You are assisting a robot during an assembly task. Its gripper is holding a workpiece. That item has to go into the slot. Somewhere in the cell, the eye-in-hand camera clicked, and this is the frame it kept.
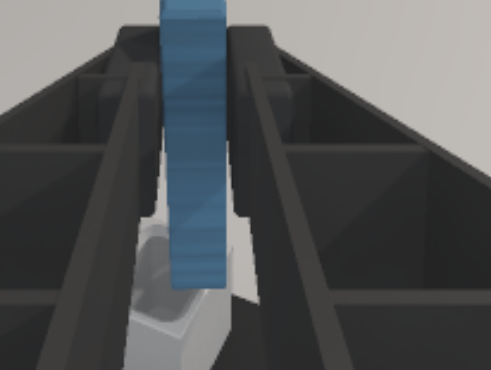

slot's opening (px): (161, 270)
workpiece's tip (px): (198, 261)
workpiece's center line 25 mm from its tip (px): (196, 164)
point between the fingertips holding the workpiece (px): (194, 74)
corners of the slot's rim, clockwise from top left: (151, 227), (213, 249), (173, 319), (106, 292)
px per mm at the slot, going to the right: 5.0
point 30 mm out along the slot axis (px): (158, 151)
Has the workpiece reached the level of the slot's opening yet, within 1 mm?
no
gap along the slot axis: 3.7 mm
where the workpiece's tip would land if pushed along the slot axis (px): (198, 275)
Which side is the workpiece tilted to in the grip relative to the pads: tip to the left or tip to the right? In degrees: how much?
1° right
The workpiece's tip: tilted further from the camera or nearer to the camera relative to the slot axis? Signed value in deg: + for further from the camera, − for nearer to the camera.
2
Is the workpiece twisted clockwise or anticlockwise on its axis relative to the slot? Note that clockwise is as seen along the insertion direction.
anticlockwise
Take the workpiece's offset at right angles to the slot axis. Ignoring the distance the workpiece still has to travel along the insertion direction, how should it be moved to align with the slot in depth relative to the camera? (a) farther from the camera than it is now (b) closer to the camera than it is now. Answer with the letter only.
a
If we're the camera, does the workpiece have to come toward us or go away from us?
away from us
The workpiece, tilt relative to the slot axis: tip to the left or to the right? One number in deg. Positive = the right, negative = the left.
1
